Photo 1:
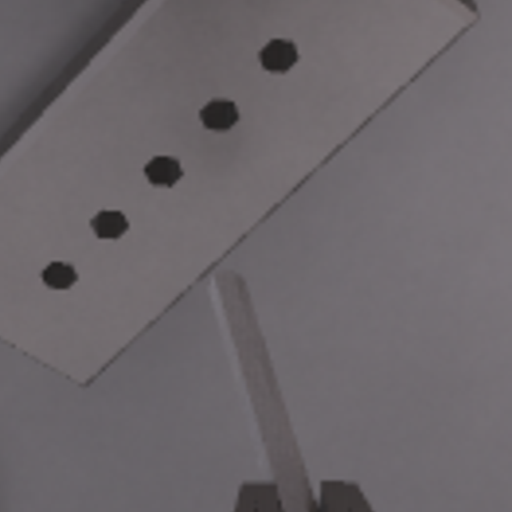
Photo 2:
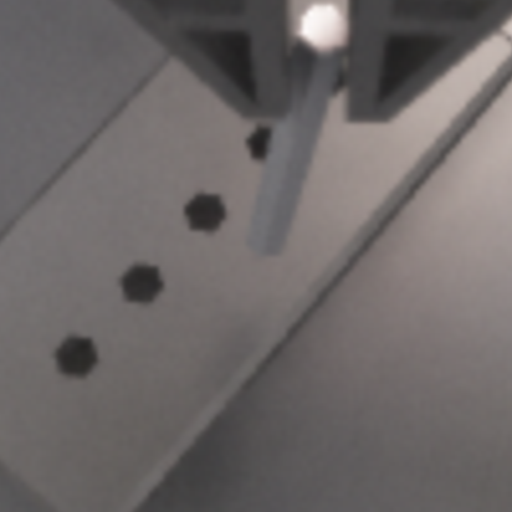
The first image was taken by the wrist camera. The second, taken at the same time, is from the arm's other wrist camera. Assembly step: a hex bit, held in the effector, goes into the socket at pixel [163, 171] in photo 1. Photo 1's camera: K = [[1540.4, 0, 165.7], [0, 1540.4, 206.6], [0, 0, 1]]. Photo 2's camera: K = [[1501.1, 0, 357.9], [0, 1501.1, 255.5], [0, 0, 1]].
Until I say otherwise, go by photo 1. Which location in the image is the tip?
(226, 282)

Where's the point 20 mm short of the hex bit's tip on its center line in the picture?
(261, 400)

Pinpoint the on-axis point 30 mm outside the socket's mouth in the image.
(171, 347)

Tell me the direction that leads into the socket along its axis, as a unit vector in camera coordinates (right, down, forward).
[-0.03, -0.60, 0.80]

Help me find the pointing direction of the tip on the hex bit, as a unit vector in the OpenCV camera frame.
[-0.15, -0.55, 0.82]

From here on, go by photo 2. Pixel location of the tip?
(266, 239)

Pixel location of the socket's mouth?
(205, 212)

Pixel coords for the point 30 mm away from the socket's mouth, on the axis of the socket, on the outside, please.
(182, 99)

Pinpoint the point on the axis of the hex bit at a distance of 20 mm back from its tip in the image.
(290, 154)

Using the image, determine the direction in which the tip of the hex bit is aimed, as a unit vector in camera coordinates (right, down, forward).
[-0.15, 0.33, 0.93]

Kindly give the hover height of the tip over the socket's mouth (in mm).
12.1

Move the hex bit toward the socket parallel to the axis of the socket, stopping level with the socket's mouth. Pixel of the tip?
(269, 275)

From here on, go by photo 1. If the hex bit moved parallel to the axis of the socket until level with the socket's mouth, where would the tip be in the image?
(220, 217)

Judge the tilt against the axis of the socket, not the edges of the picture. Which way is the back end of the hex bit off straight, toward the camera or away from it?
Toward the camera, by 3°.

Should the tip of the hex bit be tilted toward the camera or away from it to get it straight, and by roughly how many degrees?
Toward the camera, 3°

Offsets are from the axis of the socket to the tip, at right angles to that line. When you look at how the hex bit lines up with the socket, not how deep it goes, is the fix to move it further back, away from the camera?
No

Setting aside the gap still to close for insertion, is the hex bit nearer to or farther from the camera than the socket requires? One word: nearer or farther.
farther

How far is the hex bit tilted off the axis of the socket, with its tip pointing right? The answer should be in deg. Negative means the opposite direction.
-7

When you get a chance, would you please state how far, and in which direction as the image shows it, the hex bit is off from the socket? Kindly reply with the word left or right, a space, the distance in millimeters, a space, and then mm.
right 6.1 mm

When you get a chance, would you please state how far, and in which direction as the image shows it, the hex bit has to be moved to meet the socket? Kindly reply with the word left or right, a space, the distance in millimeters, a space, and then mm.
left 6.1 mm

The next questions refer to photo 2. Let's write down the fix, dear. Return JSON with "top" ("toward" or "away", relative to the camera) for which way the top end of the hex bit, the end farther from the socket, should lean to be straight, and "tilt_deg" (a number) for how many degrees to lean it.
{"top": "toward", "tilt_deg": 2}

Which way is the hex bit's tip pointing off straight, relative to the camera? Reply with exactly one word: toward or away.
toward

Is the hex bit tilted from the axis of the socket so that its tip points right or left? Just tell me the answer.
left
